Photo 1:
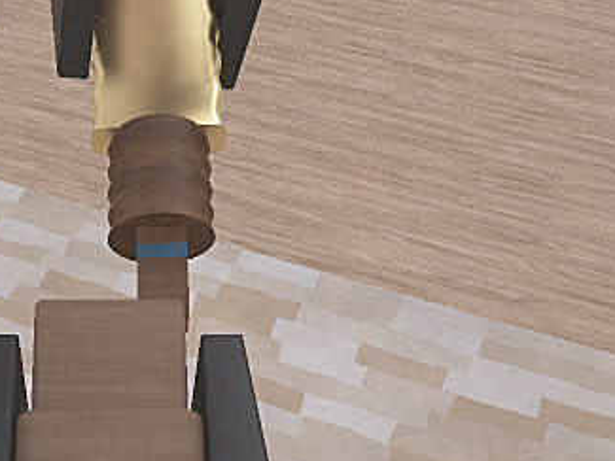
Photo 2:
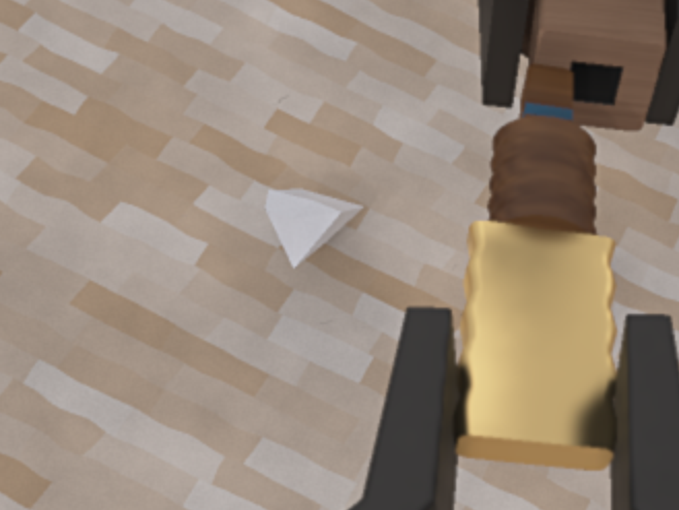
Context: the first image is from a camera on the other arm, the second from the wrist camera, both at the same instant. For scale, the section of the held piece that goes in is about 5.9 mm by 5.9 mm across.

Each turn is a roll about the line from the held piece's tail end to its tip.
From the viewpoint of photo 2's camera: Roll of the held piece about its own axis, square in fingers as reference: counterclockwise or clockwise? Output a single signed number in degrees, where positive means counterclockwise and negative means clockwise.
-9
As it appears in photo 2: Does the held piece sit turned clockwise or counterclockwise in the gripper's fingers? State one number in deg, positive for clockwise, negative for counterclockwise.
9
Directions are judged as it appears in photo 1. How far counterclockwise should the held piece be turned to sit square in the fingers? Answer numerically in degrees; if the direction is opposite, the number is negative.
-9
